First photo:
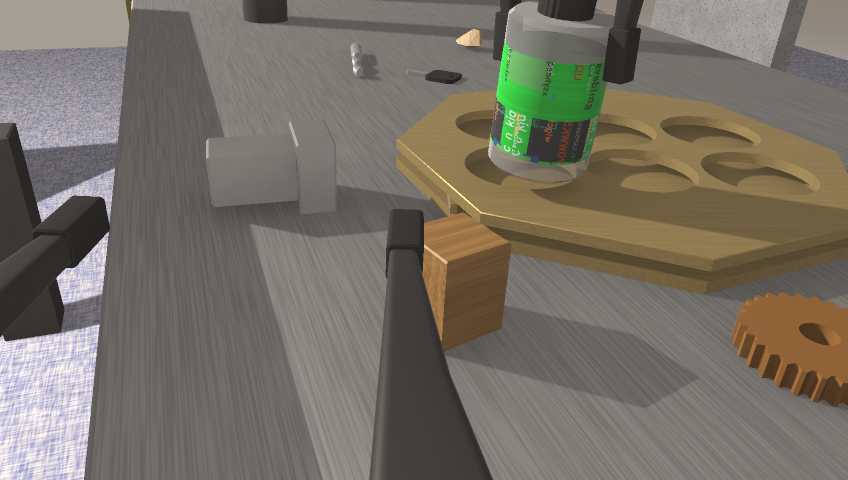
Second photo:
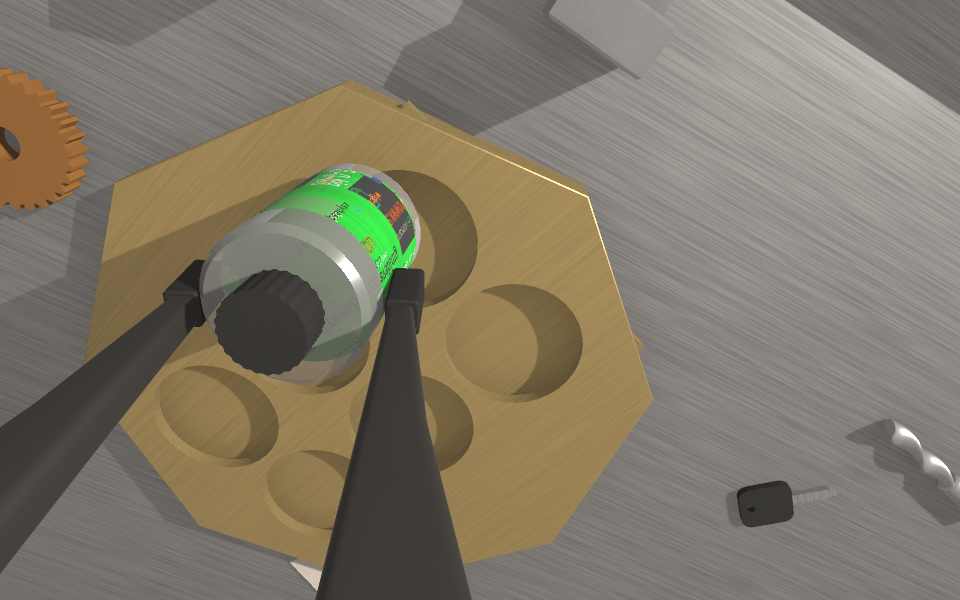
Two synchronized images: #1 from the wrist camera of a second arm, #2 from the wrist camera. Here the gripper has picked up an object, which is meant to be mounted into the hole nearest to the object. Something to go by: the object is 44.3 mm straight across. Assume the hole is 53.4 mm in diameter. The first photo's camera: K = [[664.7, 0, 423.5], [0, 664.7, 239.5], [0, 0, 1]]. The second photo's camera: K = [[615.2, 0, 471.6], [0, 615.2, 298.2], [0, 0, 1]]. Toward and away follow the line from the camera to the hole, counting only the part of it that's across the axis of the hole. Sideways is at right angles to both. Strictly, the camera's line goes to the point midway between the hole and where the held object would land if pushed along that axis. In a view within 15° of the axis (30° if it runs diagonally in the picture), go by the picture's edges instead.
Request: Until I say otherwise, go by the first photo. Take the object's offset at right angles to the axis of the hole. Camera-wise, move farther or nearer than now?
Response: Farther

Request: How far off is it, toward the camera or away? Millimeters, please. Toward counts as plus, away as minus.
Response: +15.1 mm

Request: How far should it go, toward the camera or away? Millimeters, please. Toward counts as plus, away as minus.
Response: -15.1 mm

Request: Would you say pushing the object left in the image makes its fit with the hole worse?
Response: No

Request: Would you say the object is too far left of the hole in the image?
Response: No

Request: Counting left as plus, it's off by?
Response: -7.2 mm

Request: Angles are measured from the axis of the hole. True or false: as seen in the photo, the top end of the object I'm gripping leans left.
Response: False

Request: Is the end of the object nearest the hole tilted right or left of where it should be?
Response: left

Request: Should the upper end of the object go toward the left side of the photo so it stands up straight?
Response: Yes

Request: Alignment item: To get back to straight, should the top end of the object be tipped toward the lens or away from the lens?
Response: The top end should be tipped 4° away from the lens.

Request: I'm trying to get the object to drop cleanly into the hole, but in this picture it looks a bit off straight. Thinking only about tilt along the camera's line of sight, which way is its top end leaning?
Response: Toward the camera
